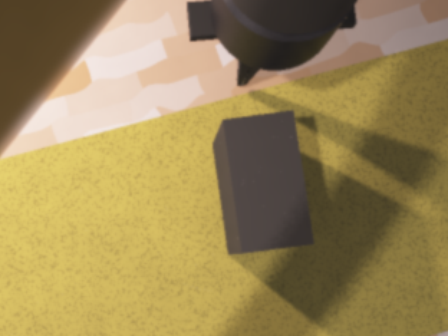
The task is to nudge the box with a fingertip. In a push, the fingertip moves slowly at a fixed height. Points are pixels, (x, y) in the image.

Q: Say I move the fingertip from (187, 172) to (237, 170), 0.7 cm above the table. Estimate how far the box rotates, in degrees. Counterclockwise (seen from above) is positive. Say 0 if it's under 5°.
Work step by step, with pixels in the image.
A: In the image, it goes mostly right.
The center of mass is at (257, 188). Projected to the push's height, it's at (251, 193).
The push's line passes above the center of mass.
Pushing right, above the center of mass, turns it clockwise.
Answer: -25
